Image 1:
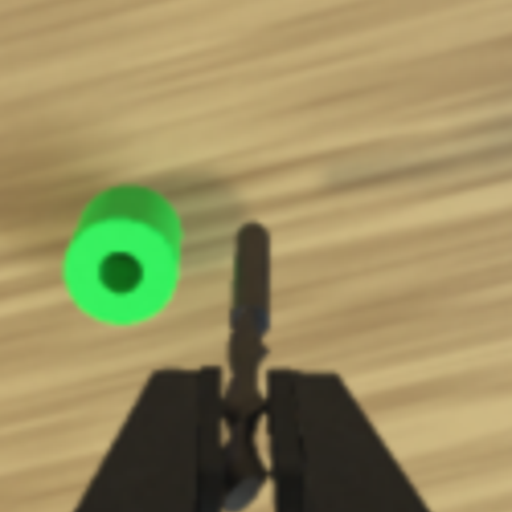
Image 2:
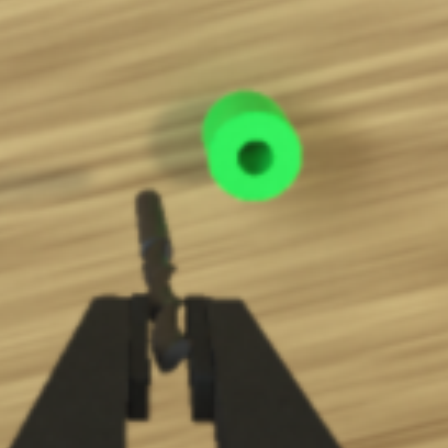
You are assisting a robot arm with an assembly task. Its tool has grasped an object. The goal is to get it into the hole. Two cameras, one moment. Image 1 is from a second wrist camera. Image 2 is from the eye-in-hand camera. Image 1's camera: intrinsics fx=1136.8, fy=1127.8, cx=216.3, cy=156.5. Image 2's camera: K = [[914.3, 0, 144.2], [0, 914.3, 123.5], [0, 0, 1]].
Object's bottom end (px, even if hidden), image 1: (252, 236)
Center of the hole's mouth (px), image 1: (120, 272)
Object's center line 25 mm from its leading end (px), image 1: (250, 311)
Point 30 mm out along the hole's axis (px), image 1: (100, 356)
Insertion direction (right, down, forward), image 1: [0.00, -0.25, 0.97]
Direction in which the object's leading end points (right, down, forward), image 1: [0.04, -0.30, 0.95]
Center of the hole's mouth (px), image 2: (255, 157)
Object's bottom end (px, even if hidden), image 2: (148, 201)
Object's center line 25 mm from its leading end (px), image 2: (155, 245)
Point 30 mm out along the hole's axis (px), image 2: (278, 214)
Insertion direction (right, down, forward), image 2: [0.00, -0.25, 0.97]
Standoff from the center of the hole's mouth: 4 mm
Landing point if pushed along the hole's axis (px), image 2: (148, 194)
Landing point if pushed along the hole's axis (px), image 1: (252, 228)
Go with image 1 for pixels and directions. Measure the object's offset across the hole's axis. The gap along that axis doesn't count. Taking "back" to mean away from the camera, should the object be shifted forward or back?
back
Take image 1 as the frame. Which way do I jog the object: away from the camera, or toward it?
away
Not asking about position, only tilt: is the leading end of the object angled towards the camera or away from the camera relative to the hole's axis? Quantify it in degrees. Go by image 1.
4 degrees towards
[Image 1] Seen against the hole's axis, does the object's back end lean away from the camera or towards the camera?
Away
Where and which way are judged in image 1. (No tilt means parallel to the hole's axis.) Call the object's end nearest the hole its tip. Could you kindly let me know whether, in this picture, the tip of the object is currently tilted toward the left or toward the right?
The tip is tilted toward the right.
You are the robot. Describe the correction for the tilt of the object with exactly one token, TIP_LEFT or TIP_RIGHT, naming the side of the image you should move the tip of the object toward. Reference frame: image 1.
TIP_LEFT
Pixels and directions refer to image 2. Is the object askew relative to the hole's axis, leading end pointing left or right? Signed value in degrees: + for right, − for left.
-3
